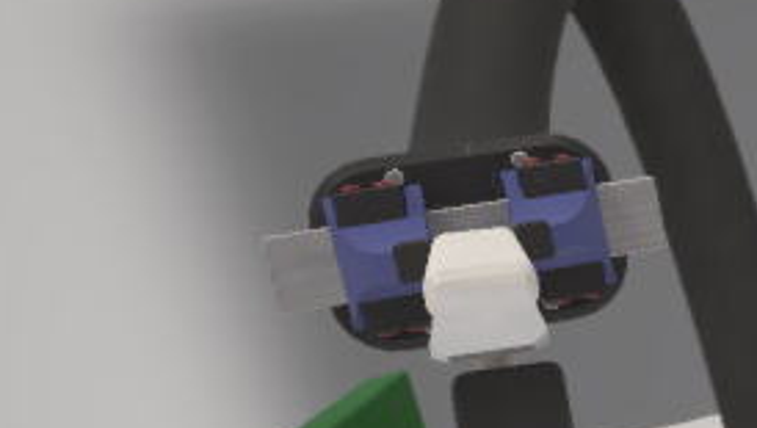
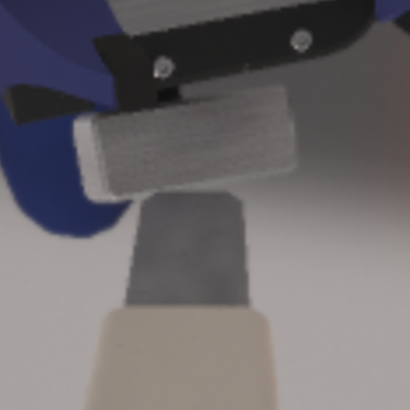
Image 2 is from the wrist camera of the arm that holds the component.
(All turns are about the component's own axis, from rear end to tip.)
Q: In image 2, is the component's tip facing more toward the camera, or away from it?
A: away
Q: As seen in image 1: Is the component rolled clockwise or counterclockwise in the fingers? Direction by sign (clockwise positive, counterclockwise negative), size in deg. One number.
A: 3.1
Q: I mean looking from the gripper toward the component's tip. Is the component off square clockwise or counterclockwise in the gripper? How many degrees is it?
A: 3.1 degrees counterclockwise
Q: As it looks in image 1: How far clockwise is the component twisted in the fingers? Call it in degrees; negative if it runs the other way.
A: 3.1
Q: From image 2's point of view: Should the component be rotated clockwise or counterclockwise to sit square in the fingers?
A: clockwise
